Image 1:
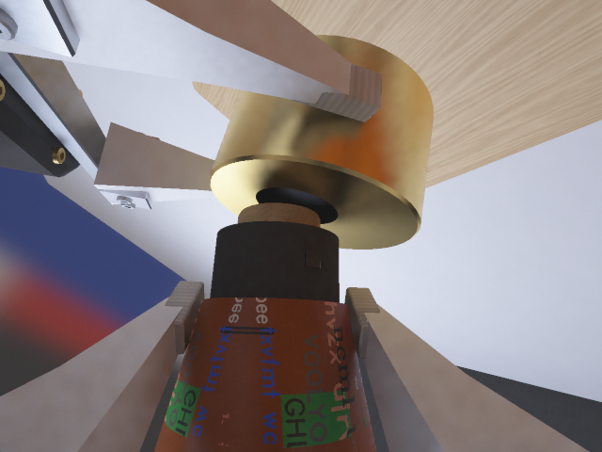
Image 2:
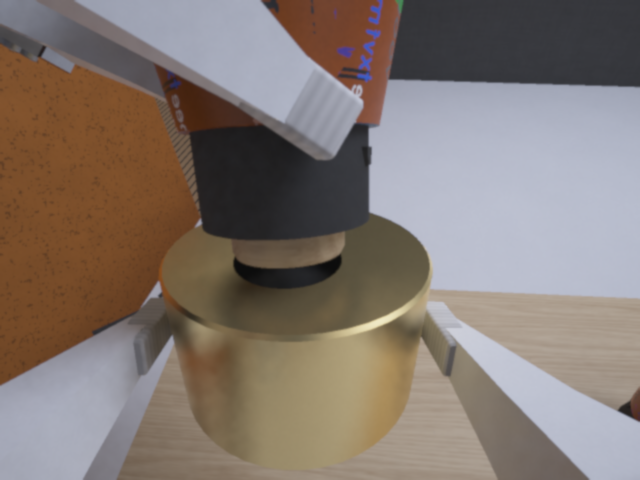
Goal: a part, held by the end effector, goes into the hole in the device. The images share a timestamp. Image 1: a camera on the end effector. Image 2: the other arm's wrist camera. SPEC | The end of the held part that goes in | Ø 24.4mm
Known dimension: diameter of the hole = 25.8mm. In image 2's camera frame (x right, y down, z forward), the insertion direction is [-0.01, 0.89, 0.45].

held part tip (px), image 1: (279, 217)
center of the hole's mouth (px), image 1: (296, 207)
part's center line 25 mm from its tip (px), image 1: (275, 302)
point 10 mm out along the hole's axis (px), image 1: (288, 238)
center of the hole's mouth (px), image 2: (288, 257)
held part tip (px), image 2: (289, 250)
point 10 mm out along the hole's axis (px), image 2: (286, 219)
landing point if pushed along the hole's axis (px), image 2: (290, 266)
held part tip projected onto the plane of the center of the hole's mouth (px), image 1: (283, 204)
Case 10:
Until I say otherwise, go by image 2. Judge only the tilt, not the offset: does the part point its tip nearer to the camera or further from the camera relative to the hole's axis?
nearer
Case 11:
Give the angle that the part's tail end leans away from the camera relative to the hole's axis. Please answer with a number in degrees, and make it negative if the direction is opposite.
+12
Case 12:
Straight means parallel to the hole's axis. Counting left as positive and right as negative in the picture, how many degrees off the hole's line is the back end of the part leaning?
2°
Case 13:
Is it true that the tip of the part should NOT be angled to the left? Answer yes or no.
no
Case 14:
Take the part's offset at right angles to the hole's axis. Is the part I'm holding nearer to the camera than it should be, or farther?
It's nearer than it should be.
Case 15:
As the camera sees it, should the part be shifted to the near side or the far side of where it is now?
the far side
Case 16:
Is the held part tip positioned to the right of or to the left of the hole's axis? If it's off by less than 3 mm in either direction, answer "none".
none
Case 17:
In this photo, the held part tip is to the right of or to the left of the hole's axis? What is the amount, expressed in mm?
0.4 mm right
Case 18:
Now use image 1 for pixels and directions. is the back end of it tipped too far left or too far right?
right
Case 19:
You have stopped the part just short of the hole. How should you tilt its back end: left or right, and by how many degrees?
Left, 12°
